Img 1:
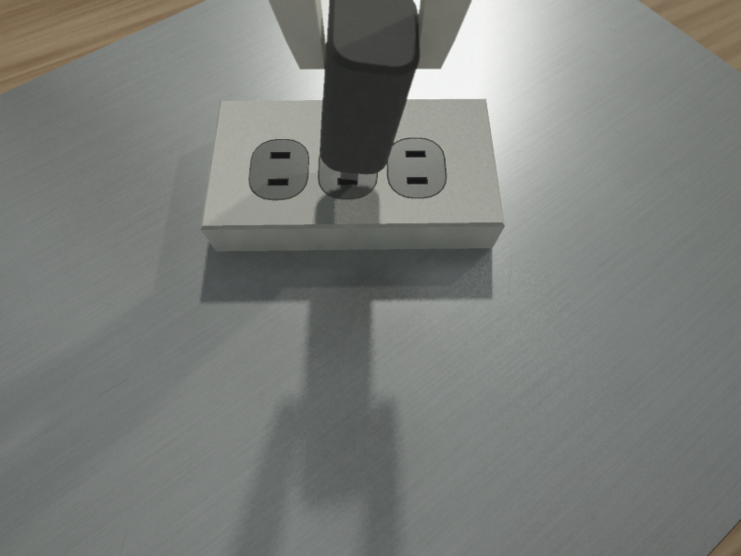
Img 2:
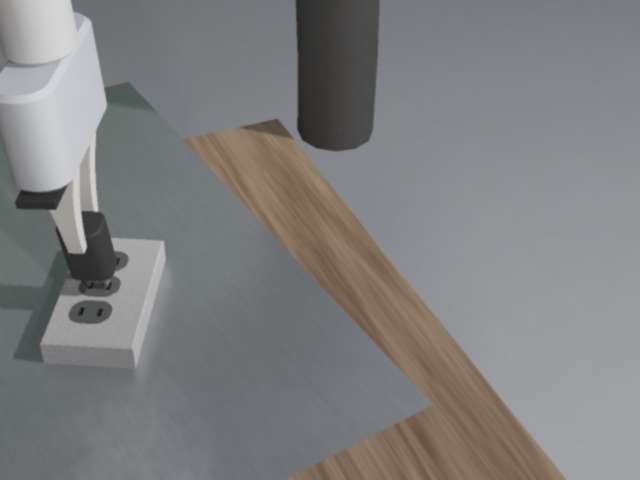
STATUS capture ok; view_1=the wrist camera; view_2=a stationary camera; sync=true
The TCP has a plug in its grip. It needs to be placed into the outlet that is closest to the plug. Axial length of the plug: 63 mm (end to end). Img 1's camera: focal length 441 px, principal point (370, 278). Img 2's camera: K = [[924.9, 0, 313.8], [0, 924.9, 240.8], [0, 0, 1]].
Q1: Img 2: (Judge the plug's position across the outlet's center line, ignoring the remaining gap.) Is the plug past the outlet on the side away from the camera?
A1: No

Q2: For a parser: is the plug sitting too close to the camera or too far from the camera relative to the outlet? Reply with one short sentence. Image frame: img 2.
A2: It is too close to the camera.

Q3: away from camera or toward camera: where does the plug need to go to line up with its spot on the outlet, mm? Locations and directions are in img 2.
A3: away from camera, 1 mm

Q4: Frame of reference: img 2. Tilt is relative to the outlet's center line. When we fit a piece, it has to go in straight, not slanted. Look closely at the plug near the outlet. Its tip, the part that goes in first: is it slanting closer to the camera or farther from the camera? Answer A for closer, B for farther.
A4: B

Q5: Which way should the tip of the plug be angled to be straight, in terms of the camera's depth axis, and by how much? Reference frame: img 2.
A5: Toward the camera, 7.3°

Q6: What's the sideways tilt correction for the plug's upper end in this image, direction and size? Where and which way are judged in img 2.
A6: Right, 5.2°

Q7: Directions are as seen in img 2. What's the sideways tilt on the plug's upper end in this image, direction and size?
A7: Left, 5.2°

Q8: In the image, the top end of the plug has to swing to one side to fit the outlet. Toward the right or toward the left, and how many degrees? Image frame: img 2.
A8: Toward the right, 5.2°
